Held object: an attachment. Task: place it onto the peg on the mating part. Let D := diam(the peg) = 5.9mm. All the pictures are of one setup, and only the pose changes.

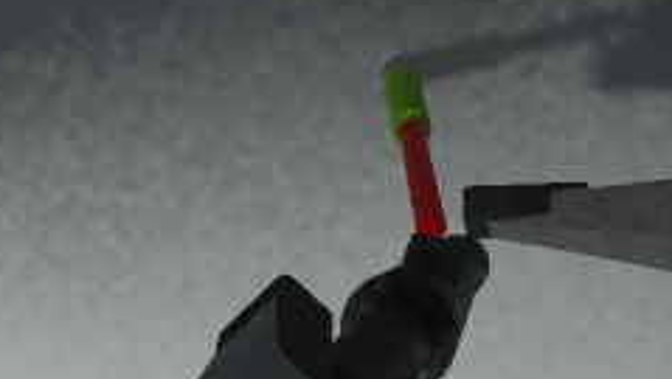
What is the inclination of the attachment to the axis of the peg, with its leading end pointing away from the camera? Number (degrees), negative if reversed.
+16
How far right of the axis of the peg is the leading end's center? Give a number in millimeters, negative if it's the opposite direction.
+3.7
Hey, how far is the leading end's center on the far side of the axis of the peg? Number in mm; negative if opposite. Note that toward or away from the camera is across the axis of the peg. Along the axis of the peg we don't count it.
+4.2
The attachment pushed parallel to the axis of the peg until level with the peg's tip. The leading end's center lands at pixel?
[455, 246]
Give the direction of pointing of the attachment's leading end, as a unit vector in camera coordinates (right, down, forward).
[0.26, 0.02, 0.96]
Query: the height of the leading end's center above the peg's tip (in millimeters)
7.8 mm

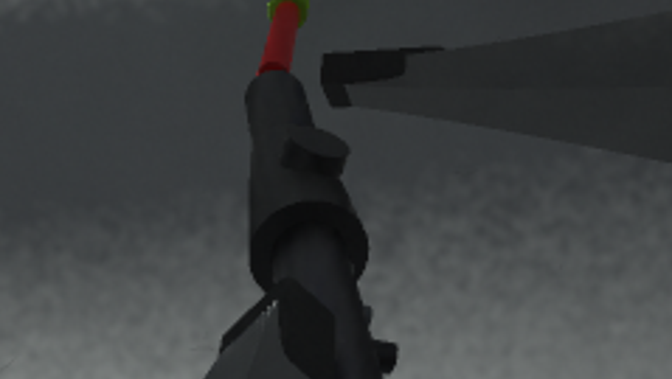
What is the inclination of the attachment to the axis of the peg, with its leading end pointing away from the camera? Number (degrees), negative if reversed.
-6
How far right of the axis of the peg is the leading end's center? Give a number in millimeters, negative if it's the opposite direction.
+1.2
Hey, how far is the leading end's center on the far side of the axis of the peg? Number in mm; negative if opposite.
+0.2
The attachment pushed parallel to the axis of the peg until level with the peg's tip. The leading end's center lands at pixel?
[278, 79]
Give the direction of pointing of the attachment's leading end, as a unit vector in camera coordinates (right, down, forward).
[-0.14, -0.34, 0.93]
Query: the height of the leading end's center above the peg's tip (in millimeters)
12.0 mm

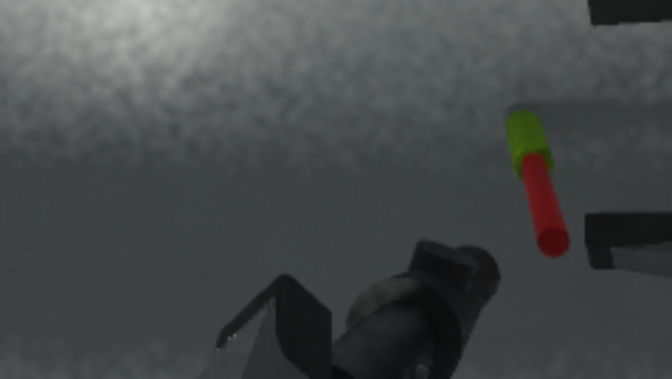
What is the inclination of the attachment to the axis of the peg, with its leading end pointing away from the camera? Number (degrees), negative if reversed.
+11
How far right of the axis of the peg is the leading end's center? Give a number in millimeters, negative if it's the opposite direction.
-15.5
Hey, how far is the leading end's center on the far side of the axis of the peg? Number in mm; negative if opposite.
+1.2
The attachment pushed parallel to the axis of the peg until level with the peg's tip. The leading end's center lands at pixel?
[469, 258]
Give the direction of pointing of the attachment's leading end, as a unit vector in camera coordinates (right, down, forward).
[0.28, 0.05, 0.96]
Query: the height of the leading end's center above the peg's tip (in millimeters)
8.9 mm

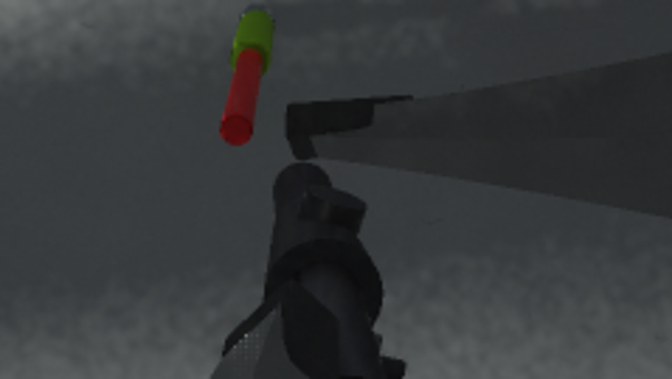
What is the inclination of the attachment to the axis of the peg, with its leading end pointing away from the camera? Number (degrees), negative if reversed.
+3
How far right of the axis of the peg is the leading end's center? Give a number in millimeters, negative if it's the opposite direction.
+12.5
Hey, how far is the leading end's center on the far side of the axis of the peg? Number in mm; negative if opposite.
+9.7
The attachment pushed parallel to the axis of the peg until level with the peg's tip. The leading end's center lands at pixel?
[302, 188]
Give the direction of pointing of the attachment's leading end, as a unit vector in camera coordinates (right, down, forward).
[-0.09, -0.13, 0.99]
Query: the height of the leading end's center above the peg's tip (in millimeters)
1.1 mm

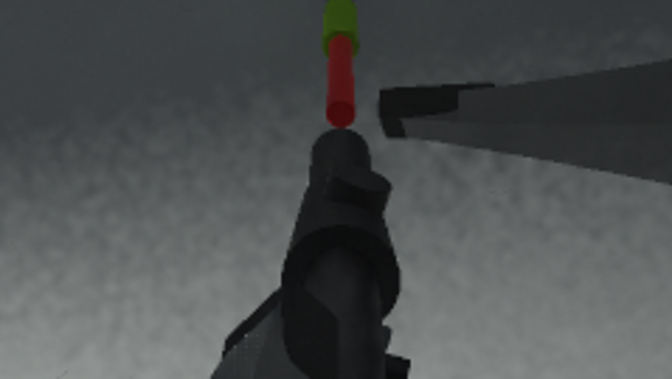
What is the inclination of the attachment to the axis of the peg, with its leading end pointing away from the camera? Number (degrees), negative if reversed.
0
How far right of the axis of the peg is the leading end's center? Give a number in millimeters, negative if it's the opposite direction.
0.0
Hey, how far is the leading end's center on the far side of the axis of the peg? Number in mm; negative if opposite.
0.0
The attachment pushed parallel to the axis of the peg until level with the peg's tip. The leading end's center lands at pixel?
[340, 115]
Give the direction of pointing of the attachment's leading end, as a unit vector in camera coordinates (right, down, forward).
[0.00, -0.21, 0.98]
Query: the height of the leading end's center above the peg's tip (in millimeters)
25.1 mm

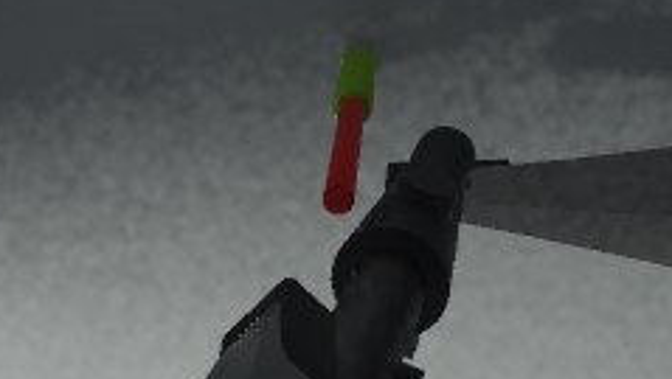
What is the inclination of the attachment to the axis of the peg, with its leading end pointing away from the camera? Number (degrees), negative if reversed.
-1
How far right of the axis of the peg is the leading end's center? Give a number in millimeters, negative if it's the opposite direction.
+19.1
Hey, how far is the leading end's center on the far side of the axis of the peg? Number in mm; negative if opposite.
-12.6
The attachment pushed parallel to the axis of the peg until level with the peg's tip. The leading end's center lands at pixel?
[444, 140]
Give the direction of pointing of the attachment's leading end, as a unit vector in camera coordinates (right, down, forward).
[0.23, -0.22, 0.95]
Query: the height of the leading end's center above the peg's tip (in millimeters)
7.9 mm

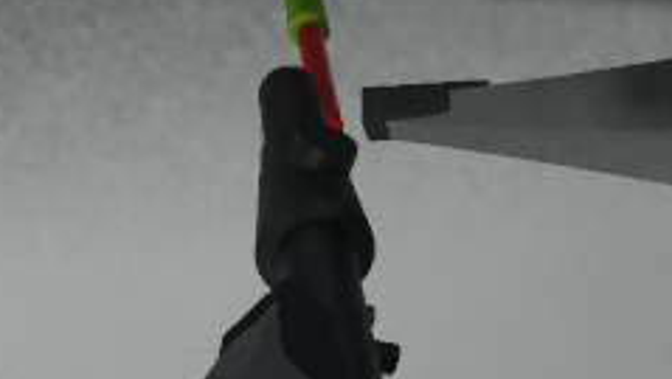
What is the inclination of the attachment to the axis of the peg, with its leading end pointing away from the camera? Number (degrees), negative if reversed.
-5
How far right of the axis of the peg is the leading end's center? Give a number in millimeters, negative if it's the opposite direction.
-5.8
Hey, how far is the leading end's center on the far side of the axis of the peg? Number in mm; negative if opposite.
-8.3
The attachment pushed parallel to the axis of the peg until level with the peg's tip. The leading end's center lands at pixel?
[288, 91]
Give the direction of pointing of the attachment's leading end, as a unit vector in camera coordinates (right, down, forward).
[-0.11, -0.35, 0.93]
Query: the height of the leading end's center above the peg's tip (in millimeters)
0.8 mm

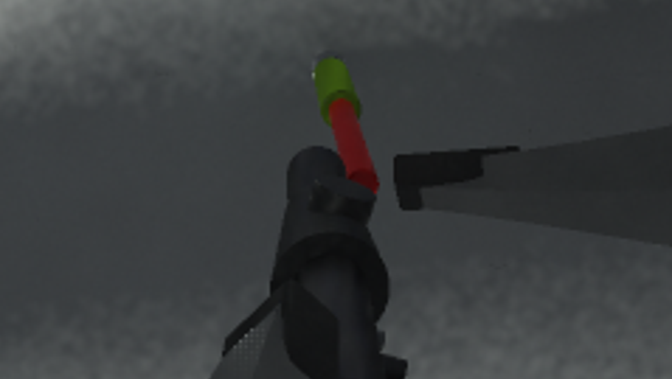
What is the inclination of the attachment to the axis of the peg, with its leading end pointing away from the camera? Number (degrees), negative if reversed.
-1
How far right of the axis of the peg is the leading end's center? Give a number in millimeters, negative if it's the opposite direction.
-7.6
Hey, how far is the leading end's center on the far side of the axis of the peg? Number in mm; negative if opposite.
-4.0
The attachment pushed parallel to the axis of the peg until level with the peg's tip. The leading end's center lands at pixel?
[316, 173]
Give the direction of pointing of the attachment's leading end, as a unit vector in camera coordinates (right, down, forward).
[-0.05, -0.17, 0.98]
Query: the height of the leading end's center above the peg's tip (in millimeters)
0.3 mm
